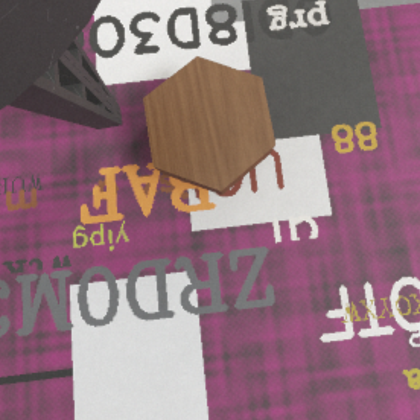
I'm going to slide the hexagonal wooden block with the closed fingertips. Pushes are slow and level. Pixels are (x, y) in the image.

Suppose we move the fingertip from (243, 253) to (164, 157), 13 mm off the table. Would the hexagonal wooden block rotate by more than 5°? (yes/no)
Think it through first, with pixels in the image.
In the image, it goes mostly up.
The center of mass is at (210, 128).
The push's line passes left of the center of mass.
Pushing up, left of the center of mass, turns it clockwise.
Answer: yes
